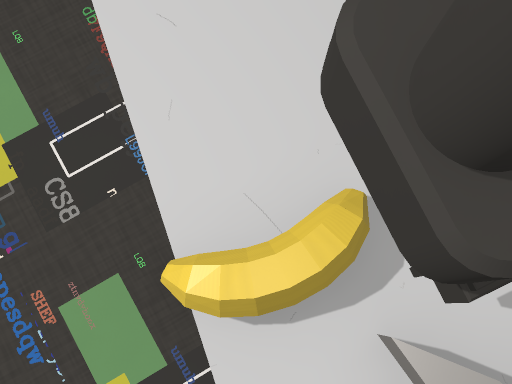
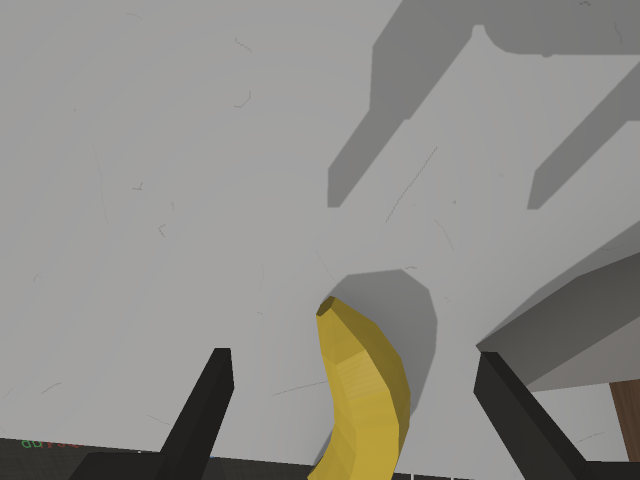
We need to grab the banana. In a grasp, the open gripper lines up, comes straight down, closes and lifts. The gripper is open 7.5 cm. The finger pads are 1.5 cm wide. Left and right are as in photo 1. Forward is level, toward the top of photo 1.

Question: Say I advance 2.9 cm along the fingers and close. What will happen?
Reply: It slips out as the fingers close.
